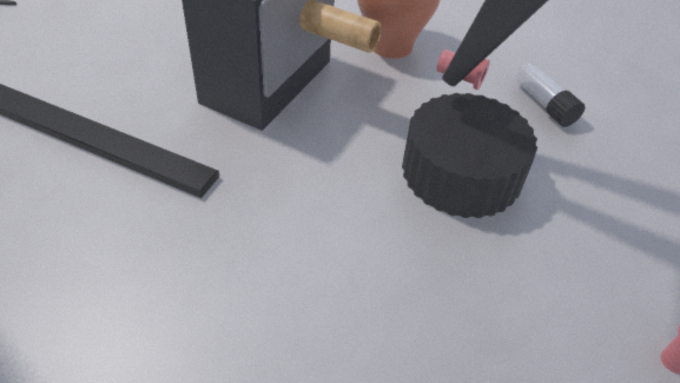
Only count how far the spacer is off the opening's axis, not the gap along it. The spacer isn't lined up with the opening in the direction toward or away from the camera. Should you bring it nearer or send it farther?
Nearer
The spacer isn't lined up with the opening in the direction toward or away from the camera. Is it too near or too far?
Too far
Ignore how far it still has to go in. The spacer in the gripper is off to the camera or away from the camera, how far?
Away from the camera, 3 mm.
